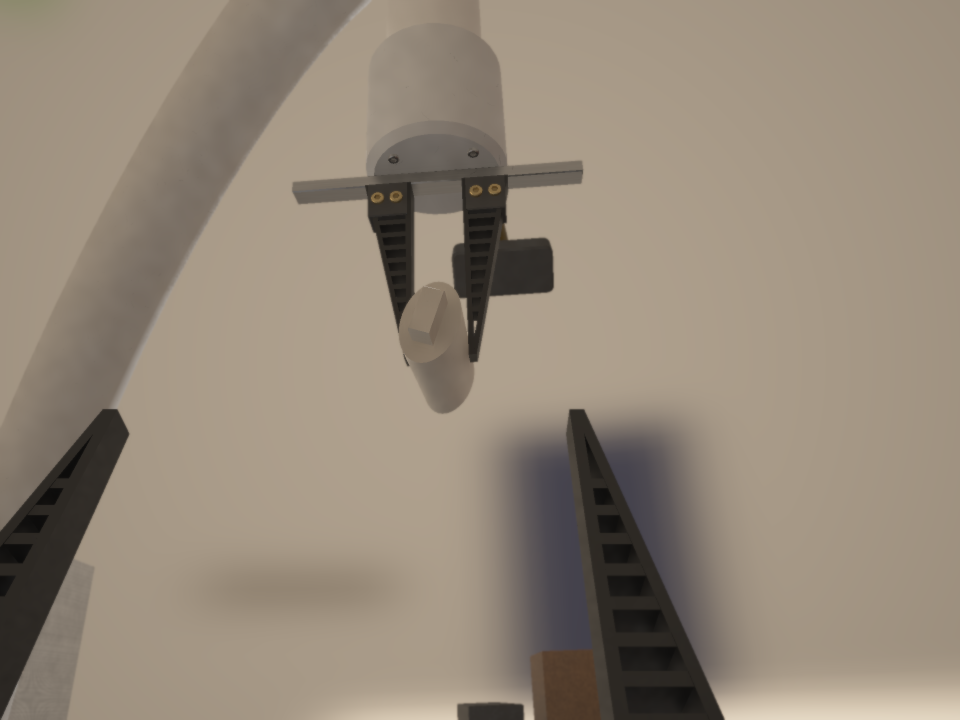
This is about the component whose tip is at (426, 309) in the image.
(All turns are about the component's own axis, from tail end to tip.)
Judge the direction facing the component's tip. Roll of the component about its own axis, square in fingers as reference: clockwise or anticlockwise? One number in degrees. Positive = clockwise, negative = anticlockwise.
20
